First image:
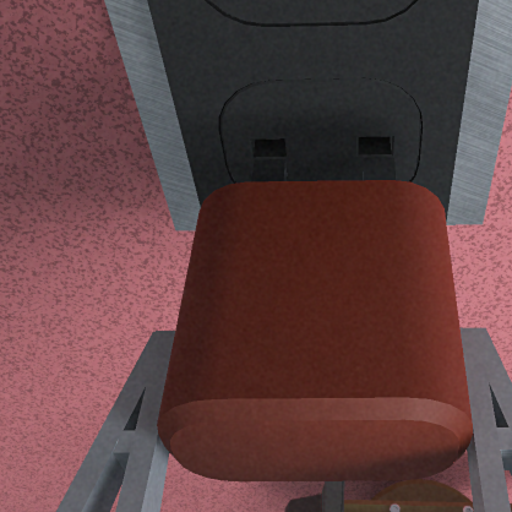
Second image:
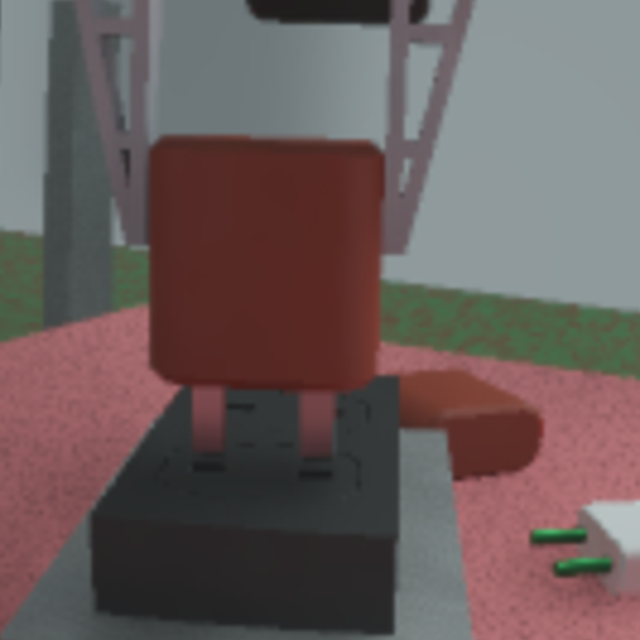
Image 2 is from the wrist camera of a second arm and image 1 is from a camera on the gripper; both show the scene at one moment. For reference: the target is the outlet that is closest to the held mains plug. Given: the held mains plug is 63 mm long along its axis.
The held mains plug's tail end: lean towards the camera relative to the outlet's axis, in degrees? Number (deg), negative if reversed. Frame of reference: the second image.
-1

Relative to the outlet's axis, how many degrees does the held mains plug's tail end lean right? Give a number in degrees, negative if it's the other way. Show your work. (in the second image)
Tip at (263, 454)
50 mm back along its center line: (266, 207)
If it were straight, that would be at (270, 207)
The difference has a component of 3.9 px left
At about 5.16 px/mm, that's 3.9 / 5.16 = 0.8 mm
Its tail end leans asin(0.8 / 50) = 1° that way, so its tip points right
Answer: -1

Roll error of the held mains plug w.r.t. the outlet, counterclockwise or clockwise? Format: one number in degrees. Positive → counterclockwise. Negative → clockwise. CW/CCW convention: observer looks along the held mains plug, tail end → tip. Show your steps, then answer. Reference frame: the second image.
Across its tip, its midline runs from (194, 450) to (333, 457)
Matched to the outlet, that would run from (194, 450) to (333, 457)
So it's rolled about 0°
Answer: 0

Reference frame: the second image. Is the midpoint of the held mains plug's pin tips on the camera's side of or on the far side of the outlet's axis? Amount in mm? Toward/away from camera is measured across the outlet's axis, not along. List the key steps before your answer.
The second image: tip at (263, 454), outlet at (261, 470)
The first image: tip at (324, 164), outlet at (321, 148)
Let g be the gap along the axis, d the offset away from the second image's camera, and s the offset to the right in the second image
s ≈ 0.4 mm
In the second image it looks 3.3 mm out along the axis: 0.94 g + 0.35 d = 3.3
In the first image it looks 3.3 mm out along the axis: 0.64 g - 0.76 d - 0.13 s = 3.3
Solving: g = 3.9 mm, d = -1.1 mm
Answer: 1.1 mm to the camera's side
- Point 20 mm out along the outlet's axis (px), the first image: (321, 217)
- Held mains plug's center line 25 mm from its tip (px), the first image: (321, 256)
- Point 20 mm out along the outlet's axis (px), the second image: (262, 376)
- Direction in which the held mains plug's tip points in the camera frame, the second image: [-0.04, 0.99, 0.13]
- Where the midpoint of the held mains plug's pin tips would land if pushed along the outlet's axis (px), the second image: (263, 472)
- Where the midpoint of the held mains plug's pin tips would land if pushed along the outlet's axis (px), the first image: (324, 152)

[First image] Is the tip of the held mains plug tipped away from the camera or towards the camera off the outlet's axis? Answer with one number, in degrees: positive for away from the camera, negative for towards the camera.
+1
